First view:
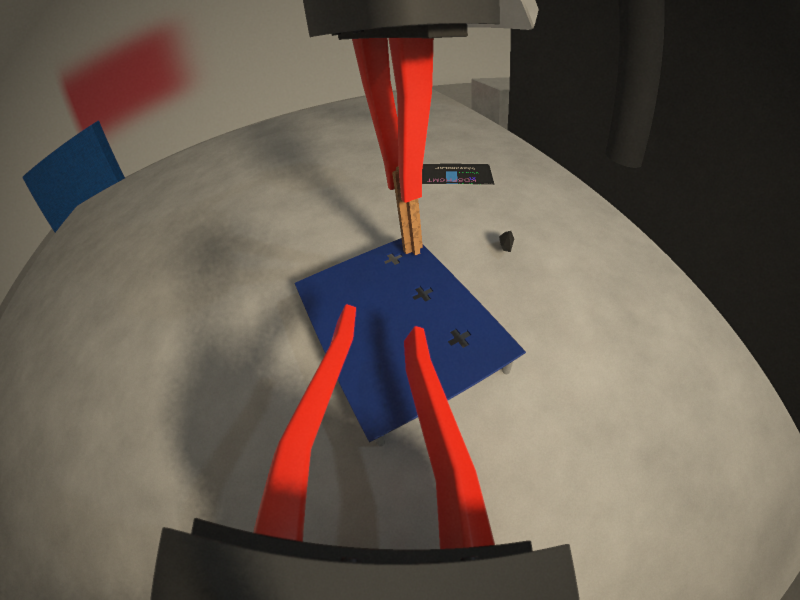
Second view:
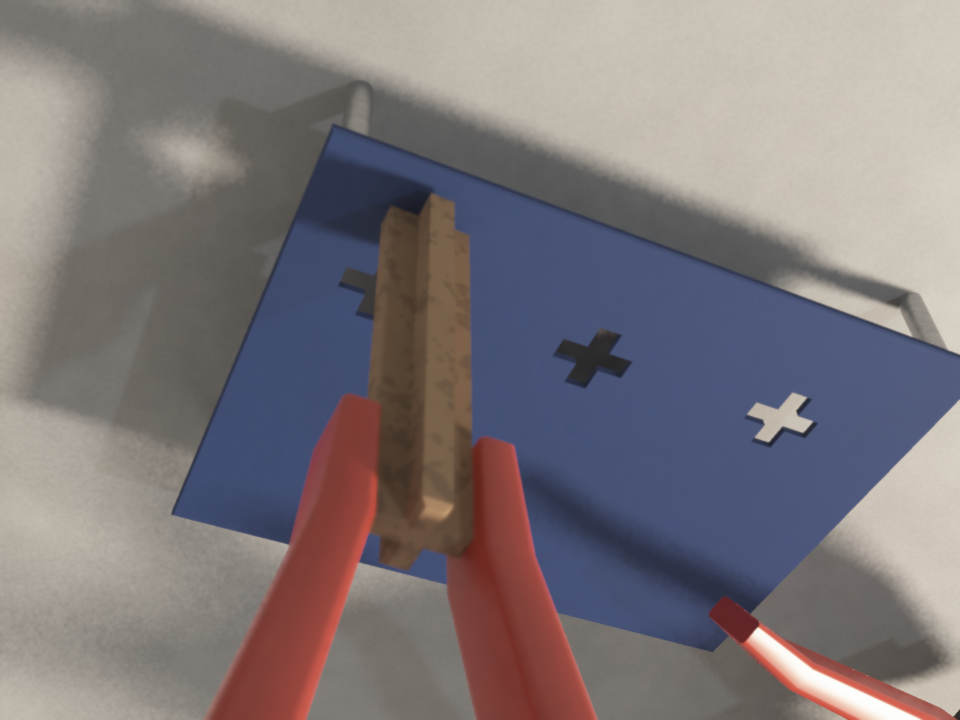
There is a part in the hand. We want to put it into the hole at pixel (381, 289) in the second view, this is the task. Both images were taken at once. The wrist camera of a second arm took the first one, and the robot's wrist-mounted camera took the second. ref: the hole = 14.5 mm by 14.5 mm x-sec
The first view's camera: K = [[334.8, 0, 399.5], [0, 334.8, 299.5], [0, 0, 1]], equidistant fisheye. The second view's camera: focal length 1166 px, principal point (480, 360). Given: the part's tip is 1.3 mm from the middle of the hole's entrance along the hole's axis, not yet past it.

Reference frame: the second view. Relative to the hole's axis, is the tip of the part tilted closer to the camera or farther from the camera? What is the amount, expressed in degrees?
1° closer

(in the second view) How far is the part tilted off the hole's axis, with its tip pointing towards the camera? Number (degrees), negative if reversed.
+1

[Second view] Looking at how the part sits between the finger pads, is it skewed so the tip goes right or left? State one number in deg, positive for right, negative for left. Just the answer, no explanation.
+1

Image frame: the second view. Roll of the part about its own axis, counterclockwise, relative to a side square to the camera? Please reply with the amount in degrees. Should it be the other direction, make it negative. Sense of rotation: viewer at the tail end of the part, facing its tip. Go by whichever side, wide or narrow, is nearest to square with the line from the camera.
-22

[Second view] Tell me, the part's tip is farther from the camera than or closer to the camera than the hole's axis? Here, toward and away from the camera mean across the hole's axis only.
Closer

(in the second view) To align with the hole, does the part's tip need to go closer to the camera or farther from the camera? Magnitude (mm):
14.6 mm farther

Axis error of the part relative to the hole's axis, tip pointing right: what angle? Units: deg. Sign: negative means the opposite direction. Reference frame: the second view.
+1

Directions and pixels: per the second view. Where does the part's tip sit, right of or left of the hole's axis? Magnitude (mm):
7.2 mm right

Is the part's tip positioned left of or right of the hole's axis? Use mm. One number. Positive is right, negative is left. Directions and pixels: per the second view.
+7.2
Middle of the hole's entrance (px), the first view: (393, 258)
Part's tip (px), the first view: (413, 250)
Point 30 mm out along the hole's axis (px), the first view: (388, 225)
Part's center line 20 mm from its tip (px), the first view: (410, 228)
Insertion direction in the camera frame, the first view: [0.09, 0.67, 0.74]
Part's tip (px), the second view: (425, 226)
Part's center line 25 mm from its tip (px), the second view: (422, 323)
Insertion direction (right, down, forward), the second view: [-0.03, -0.66, 0.75]
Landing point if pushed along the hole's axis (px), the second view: (425, 222)
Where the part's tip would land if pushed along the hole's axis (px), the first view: (413, 251)

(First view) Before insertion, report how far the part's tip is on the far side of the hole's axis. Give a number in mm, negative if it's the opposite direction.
+5.2

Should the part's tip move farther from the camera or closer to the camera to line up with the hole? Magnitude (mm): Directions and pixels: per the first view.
5.2 mm closer
